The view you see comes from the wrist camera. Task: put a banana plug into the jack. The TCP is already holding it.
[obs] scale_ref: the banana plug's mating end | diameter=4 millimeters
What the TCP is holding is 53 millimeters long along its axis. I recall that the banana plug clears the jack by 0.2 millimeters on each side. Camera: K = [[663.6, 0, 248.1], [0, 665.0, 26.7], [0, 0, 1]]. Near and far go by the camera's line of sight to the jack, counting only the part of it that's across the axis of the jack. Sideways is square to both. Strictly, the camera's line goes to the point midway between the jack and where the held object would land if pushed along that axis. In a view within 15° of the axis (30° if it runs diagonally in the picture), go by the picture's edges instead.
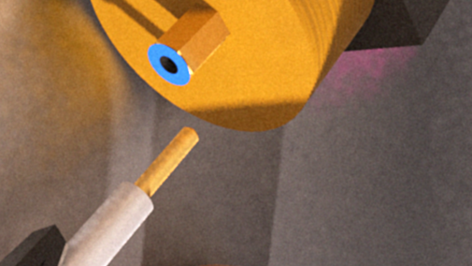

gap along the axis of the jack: 0.2 mm
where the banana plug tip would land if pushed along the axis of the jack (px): (192, 132)
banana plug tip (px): (192, 132)

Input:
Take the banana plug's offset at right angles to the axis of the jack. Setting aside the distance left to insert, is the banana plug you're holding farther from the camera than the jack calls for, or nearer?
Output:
Farther
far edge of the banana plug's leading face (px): (189, 134)
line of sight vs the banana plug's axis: 60.4°
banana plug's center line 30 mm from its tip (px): (93, 246)
